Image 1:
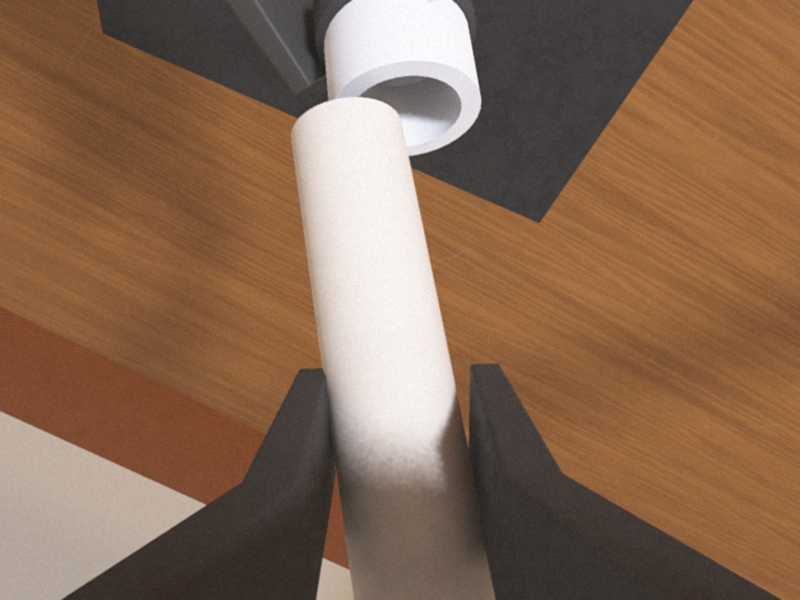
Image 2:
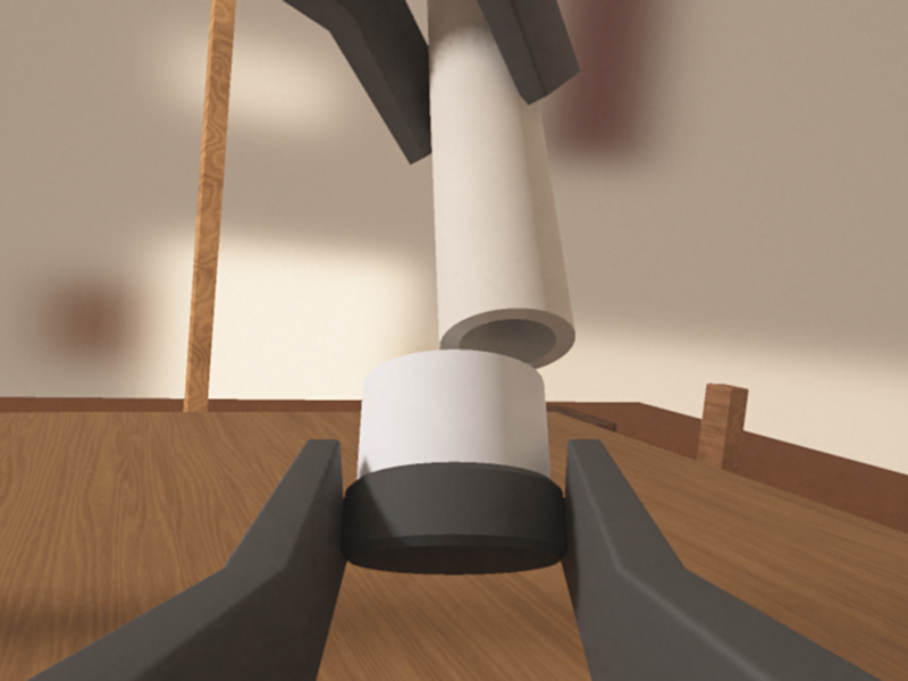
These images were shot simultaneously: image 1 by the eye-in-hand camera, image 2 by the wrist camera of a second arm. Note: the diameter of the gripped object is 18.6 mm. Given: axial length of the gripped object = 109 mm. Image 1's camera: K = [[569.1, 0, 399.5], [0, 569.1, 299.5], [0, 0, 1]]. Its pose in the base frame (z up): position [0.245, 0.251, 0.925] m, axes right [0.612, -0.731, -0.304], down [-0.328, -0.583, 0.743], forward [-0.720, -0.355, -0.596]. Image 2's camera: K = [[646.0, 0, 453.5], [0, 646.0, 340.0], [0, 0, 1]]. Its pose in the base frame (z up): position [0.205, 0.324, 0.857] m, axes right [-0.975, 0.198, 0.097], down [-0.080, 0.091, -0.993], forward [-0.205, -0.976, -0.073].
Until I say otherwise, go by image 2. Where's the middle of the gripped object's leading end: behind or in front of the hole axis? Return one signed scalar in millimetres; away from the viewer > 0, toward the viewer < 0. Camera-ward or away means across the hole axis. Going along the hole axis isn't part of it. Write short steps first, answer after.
Image 2: tip at (507, 344), hole at (454, 388)
Image 1: tip at (347, 133), hole at (405, 114)
Let g be the gap along the axis, d the offset away from image 2's camera, and s the offset to the right in image 2
s ≈ 7.6 mm
In image 2 it looks 6.0 mm out along the axis: 0.93 g - 0.38 d + 0.02 s = 6.0
In image 1 it looks 1.7 mm out along the axis: 0.81 g + 0.5 d + 0.31 s = 1.7
Solving: g = 3.5 mm, d = -6.9 mm
So: -6.9
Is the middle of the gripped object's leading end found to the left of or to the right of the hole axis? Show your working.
Tip at (507, 344), hole at (454, 388)
Gap along the axis ≈ 3.5 mm
Pushed straight in, it lands at (508, 367)
Its miss has a component of 54.6 px to the right
Scale that way ≈ 7.16 px/mm
Offset = 54.6 / 7.16 = 7.6 mm
So: Right
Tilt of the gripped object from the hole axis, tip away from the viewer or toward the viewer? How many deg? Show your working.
Tip at (507, 344)
50 mm back along its center line: (483, 95)
If it were straight, that would be at (496, 83)
The difference has a component of 11.7 px away from the viewer
At about 4.58 px/mm, that's 11.7 / 4.58 = 2.6 mm
Its tail end leans asin(2.6 / 50) = 3° that way, so its tip points toward the viewer
So: Toward, 3°
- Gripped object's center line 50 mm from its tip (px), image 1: (398, 434)
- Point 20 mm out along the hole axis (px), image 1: (419, 219)
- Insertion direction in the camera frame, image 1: [-0.11, -0.94, 0.31]
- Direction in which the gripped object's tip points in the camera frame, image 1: [-0.17, -0.94, 0.29]
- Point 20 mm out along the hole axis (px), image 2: (454, 271)
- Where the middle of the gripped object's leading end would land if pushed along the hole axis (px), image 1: (345, 116)
